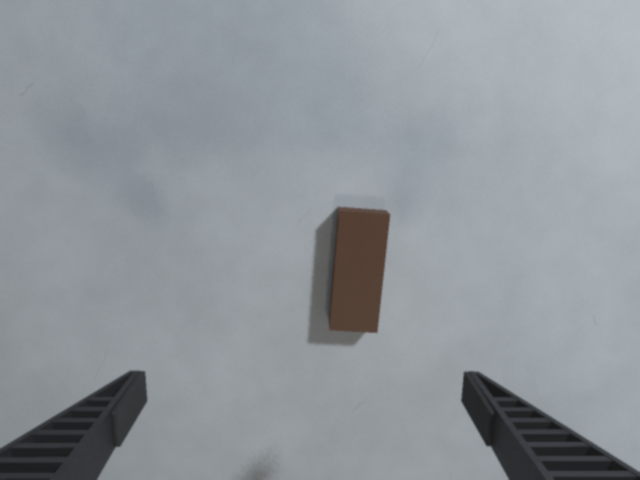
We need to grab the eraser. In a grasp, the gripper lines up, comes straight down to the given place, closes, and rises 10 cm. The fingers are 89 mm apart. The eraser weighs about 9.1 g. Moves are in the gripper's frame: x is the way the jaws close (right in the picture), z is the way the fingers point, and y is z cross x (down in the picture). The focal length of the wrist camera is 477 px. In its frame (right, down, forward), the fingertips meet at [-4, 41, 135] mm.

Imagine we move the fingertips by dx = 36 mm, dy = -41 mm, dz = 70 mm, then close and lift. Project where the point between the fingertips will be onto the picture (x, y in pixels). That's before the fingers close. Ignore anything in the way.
[396, 206]

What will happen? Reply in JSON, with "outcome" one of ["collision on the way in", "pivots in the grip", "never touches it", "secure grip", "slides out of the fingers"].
{"outcome": "slides out of the fingers"}

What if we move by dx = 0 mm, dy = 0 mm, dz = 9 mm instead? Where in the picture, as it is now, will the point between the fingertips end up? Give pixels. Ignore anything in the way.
[305, 369]

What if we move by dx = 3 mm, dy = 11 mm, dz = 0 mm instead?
[314, 420]

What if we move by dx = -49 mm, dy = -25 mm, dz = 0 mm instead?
[124, 300]

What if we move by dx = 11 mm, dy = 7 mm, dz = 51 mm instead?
[333, 333]
